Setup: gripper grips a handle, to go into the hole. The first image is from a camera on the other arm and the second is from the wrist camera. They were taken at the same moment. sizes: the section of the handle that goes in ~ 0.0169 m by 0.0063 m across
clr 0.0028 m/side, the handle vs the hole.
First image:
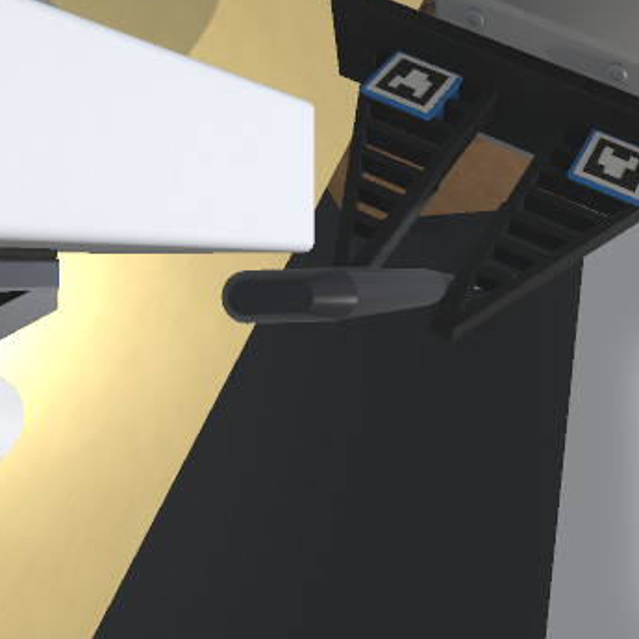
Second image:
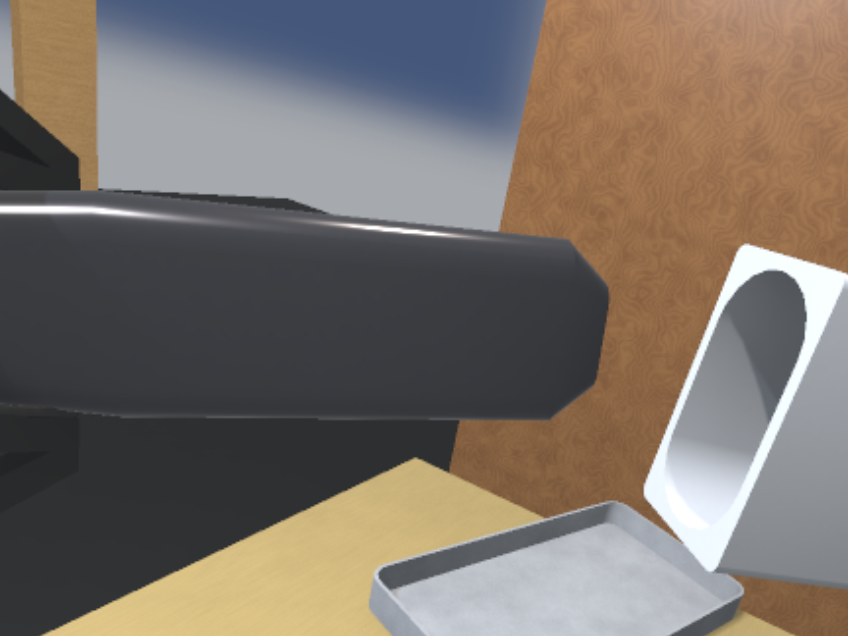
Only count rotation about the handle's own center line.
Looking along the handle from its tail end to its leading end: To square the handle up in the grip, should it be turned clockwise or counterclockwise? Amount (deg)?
25° counterclockwise
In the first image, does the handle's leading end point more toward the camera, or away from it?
Toward
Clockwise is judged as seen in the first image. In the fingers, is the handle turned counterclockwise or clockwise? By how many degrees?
25° counterclockwise
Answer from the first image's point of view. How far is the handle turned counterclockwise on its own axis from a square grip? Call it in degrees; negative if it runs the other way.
+25
